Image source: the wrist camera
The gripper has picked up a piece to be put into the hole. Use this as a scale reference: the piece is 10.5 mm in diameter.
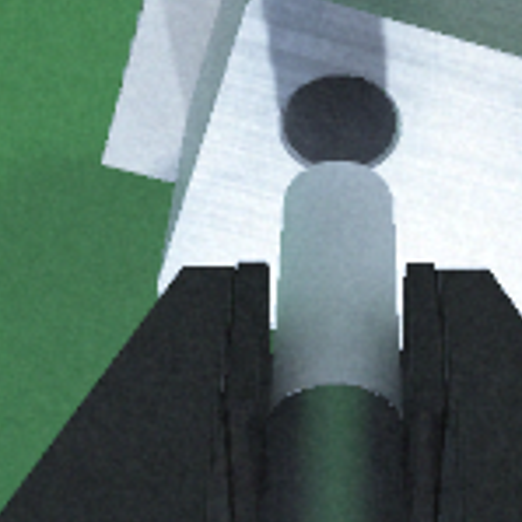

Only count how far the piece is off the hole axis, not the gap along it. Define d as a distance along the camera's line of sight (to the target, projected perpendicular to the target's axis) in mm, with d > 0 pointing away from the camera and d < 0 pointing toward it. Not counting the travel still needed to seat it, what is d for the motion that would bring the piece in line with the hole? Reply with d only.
-4
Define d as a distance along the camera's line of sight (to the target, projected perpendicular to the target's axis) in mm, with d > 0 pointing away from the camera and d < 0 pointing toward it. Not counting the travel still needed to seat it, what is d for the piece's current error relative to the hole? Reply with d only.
4
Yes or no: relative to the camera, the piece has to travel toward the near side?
Yes
